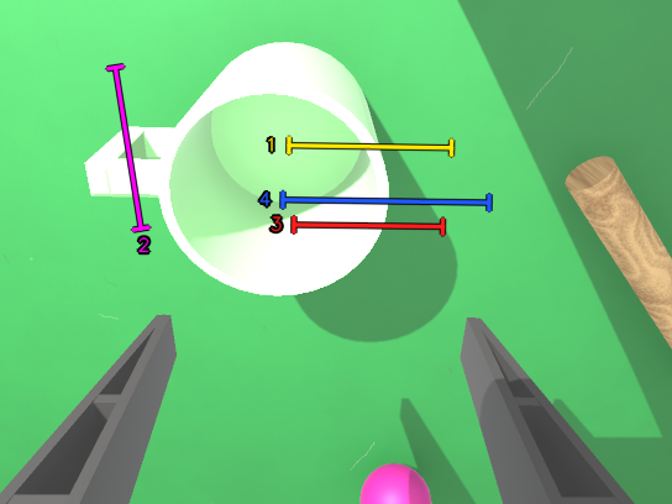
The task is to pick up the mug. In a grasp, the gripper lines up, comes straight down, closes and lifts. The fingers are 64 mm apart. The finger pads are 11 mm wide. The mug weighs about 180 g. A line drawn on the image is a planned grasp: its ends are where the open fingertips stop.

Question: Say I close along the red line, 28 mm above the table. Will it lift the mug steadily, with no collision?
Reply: No
